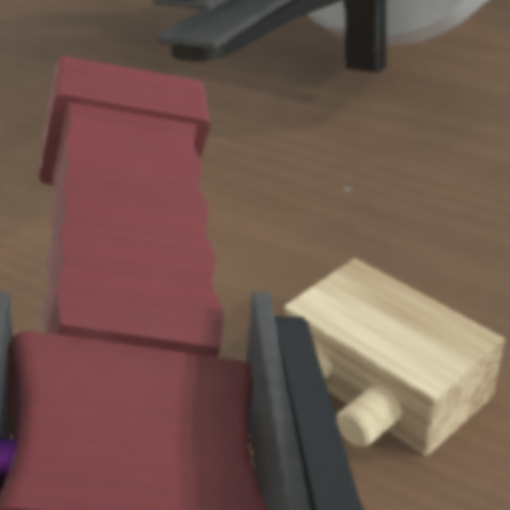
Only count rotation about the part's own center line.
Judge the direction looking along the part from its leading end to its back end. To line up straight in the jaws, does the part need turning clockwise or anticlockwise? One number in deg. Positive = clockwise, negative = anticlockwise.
12
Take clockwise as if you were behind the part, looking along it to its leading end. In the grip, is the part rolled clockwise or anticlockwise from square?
clockwise
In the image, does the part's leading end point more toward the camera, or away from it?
away
